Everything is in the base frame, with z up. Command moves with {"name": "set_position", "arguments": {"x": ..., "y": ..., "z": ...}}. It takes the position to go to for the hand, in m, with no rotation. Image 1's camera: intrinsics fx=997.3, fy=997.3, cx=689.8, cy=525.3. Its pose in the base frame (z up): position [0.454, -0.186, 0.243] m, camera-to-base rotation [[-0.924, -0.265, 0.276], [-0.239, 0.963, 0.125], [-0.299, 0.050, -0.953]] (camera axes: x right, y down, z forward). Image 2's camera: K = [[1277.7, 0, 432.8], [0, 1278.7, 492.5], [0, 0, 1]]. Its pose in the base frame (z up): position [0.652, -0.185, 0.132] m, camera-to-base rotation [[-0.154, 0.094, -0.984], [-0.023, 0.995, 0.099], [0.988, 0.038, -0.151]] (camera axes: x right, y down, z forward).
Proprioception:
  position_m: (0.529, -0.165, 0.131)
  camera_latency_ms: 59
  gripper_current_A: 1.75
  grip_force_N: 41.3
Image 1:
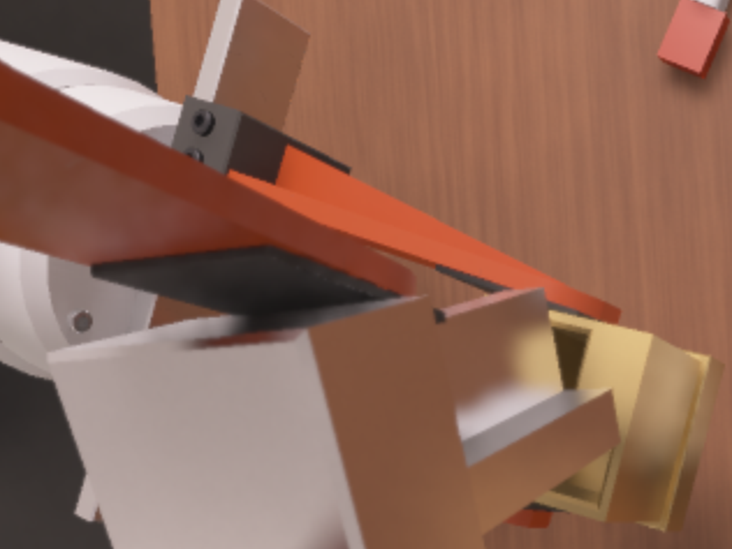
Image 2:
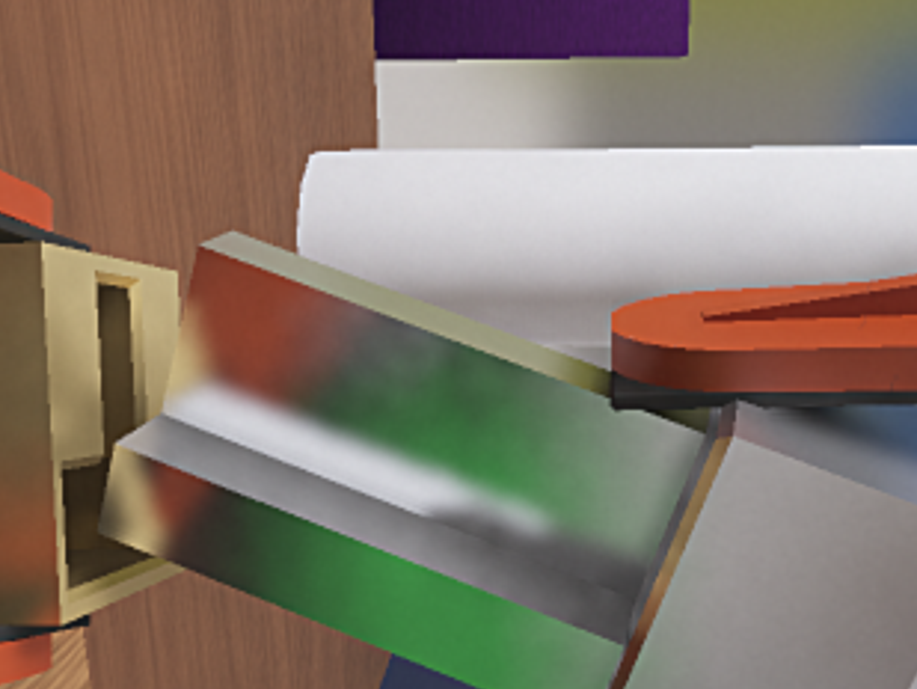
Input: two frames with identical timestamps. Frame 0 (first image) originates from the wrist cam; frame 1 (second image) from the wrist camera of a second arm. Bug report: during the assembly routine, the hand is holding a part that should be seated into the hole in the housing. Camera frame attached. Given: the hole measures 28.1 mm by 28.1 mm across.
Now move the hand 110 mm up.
{"name": "set_position", "arguments": {"x": 0.529, "y": -0.165, "z": 0.241}}
